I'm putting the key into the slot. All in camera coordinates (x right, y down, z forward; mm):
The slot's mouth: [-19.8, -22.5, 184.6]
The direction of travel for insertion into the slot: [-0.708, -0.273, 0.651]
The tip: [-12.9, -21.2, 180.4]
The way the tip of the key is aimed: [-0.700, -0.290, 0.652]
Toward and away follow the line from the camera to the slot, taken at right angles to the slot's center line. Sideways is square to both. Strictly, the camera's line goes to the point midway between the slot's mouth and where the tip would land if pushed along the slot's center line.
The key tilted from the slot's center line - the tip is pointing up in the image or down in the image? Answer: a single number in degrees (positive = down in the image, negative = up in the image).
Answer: -1
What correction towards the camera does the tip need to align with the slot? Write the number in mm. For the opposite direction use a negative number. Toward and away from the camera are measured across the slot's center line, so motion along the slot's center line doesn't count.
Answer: +1.4
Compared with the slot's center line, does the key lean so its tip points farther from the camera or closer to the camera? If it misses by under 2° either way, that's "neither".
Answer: neither
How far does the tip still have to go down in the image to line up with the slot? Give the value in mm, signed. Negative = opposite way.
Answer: +1.2
